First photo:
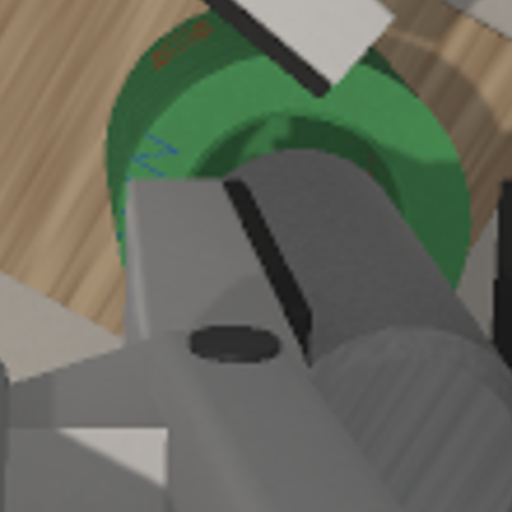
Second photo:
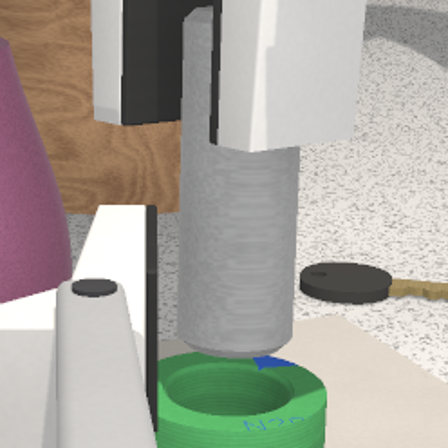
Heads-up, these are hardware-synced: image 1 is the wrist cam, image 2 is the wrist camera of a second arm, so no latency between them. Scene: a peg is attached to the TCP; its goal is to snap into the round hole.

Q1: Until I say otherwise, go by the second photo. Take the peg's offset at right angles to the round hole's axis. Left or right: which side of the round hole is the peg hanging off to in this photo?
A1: right
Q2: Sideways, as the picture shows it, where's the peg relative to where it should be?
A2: Too far right
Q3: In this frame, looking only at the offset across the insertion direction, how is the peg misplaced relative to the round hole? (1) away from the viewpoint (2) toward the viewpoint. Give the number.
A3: 2
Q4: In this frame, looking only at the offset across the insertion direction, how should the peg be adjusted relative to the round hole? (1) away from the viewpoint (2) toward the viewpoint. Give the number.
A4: 1
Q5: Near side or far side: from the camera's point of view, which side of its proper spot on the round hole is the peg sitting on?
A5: Near side
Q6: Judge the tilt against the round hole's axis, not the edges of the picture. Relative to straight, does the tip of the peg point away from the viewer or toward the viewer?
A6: toward
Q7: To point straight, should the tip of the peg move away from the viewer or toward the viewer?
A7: away
